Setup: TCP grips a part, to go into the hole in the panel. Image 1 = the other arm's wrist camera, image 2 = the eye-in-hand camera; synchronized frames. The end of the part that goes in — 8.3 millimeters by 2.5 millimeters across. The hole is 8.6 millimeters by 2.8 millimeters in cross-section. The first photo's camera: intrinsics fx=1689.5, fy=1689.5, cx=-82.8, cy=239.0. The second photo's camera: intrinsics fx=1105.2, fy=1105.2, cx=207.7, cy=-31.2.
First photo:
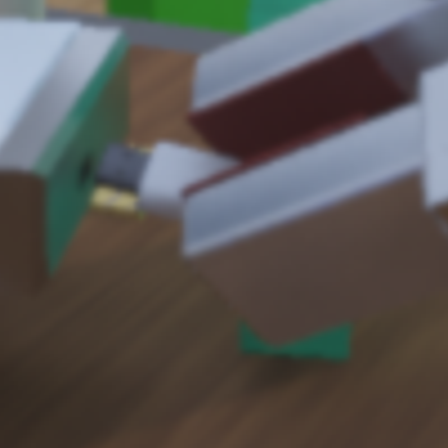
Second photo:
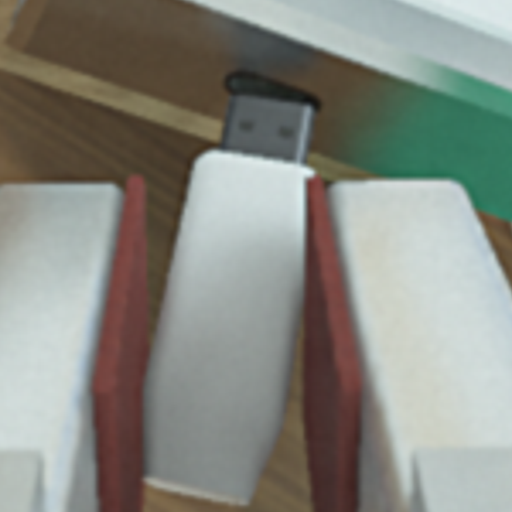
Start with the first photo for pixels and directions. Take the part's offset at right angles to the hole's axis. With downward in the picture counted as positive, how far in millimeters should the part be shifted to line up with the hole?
+1 mm
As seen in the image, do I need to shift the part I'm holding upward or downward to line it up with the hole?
downward
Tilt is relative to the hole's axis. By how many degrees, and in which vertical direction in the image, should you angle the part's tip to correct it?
10° down
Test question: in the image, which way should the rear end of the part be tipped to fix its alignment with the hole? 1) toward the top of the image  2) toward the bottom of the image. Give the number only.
1
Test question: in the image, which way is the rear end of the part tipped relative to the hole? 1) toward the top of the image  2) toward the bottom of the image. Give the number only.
2
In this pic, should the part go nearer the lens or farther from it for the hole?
Farther
